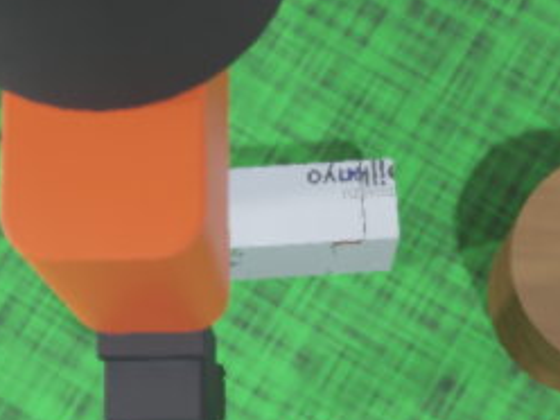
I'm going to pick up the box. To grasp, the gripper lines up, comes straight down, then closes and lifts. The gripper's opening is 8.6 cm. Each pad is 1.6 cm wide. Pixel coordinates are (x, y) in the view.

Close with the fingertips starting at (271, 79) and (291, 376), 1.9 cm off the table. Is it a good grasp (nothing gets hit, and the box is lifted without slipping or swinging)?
Yes
